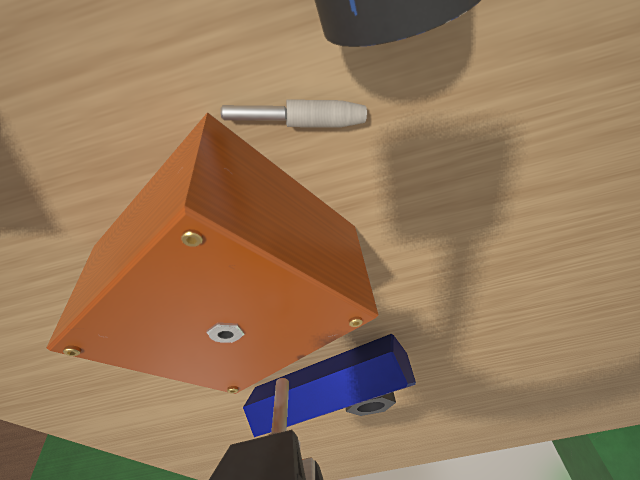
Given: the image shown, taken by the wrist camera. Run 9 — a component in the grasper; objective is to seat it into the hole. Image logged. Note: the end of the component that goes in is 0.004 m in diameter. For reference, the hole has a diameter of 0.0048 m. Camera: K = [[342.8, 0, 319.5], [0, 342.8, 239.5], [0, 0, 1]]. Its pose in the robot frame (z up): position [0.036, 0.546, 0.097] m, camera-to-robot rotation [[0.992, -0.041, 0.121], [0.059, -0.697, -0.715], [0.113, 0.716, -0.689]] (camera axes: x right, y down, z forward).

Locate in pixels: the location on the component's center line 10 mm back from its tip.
(280, 411)
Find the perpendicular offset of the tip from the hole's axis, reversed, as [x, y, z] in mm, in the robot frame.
[-16.5, 11.0, 0.0]
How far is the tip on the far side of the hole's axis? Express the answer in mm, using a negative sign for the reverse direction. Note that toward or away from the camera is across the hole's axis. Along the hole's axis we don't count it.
10
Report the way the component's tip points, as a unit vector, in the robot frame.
[0.10, -0.25, -0.96]
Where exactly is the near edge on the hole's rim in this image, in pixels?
(225, 330)
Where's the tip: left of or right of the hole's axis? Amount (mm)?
17 mm right
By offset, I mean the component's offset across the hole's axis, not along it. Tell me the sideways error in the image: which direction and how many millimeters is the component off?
Right, 17 mm
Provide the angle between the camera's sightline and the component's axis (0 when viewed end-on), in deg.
53.4
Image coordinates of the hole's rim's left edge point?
(217, 334)
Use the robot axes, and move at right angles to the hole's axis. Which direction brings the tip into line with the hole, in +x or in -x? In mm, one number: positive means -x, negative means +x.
16
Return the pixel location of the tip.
(282, 380)
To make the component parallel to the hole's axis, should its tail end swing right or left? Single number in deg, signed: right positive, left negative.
6.8
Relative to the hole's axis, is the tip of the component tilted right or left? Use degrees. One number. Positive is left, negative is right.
-6.8
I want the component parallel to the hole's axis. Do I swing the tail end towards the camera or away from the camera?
Away
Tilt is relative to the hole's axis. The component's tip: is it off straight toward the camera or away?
Away, by 14.3°.
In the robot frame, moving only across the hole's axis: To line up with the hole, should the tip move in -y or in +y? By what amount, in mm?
11 mm +y
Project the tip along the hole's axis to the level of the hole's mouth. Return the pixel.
(281, 347)
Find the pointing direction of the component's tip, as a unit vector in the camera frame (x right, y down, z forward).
[-0.03, -0.52, 0.86]
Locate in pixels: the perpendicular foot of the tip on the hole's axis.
(222, 370)
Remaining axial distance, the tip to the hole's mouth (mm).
11 mm
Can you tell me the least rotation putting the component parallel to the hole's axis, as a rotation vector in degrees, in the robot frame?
[15, 6, 0]
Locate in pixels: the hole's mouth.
(225, 334)
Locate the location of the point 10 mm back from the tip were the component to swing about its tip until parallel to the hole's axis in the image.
(284, 415)
